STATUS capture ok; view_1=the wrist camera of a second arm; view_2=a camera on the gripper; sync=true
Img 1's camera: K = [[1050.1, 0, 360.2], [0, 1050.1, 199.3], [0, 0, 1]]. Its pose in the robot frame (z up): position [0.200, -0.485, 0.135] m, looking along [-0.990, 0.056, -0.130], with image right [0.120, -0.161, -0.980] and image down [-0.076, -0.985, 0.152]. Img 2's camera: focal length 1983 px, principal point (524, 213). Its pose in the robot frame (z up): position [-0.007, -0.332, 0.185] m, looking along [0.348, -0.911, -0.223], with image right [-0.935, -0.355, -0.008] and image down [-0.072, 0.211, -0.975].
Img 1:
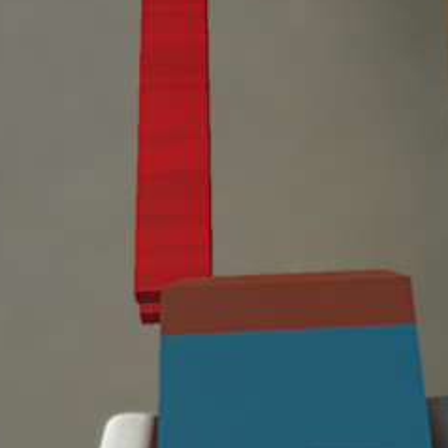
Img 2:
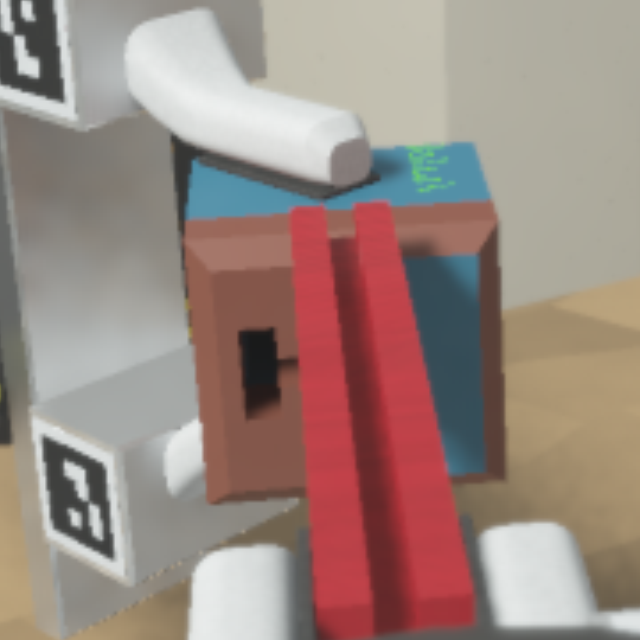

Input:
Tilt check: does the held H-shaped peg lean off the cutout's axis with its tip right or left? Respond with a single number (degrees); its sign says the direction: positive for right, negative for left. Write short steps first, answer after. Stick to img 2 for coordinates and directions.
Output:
Tip at (341, 250)
50 mm back along its center line: (377, 508)
If it were straight, that would be at (368, 514)
The difference has a component of 9.0 px right
At about 15.13 px/mm, that's 9.0 / 15.13 = 0.6 mm
Its rear end leans asin(0.6 / 50) = 1° that way, so its tip points left
Answer: -1

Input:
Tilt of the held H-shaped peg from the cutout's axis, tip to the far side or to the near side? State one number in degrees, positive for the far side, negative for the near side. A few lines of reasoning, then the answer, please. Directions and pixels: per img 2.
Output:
If it were straight, the held H-shaped peg would be seen about 21° from end-on
It's seen about 20° from end-on
Its rear end leans 21 - 20 = 1° to the near side, so its tip points to the far side
Answer: 1

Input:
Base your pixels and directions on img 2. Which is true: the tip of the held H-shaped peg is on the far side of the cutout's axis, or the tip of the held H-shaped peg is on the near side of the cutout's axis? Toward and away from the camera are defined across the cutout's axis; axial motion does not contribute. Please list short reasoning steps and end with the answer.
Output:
Img 2: tip at (341, 250), cutout at (291, 372)
Img 1: tip at (175, 306), cutout at (279, 299)
Let g be the gap along the axis, d the offset away from img 2's camera, and s the offset to the right in img 2
s ≈ 5.3 mm
In img 2 it looks -10.7 mm out along the axis: 0.41 g + 0.91 d - 0.03 s = -10.7
In img 1 it looks -0.1 mm out along the axis: 0.9 g - 0.01 d - 0.44 s = -0.1
Solving: g = 2.3 mm, d = -12.6 mm
Answer: near side
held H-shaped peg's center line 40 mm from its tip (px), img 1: (175, 53)
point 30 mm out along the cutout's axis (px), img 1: (269, 95)
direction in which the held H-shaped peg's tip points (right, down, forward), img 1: [0.09, 0.84, -0.53]
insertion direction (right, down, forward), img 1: [0.08, 0.85, -0.52]
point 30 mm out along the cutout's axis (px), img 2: (295, 527)
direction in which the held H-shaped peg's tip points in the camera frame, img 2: [-0.13, -0.32, 0.94]
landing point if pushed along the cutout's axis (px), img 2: (340, 241)
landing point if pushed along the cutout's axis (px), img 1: (174, 324)
